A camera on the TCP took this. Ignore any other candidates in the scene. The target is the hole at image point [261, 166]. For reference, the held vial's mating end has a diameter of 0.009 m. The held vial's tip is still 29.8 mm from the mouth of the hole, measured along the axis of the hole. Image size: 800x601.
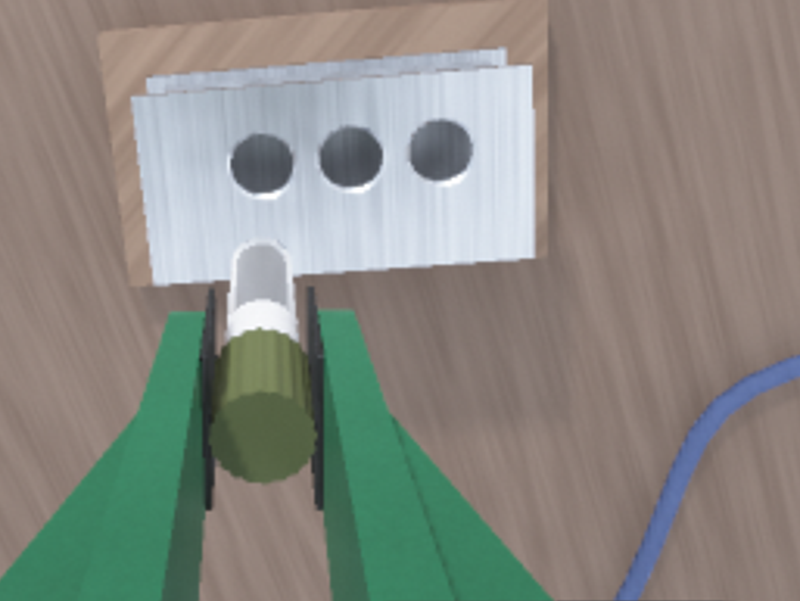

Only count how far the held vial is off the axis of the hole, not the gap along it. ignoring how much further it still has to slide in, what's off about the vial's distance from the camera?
it's too far
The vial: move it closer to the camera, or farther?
Closer
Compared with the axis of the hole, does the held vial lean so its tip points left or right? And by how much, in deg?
Left, 0.9°
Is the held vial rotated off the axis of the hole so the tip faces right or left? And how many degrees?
Left, 0.9°
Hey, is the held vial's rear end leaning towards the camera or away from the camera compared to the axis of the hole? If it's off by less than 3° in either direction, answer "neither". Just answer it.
neither
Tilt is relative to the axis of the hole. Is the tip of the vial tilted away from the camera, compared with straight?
No
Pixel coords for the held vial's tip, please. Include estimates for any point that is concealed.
(261, 262)
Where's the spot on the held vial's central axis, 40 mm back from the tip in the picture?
(262, 417)
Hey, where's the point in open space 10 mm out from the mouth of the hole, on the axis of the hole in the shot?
(261, 182)
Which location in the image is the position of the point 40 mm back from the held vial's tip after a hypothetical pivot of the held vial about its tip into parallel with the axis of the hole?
(257, 404)
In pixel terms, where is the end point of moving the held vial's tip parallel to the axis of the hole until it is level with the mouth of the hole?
(263, 200)
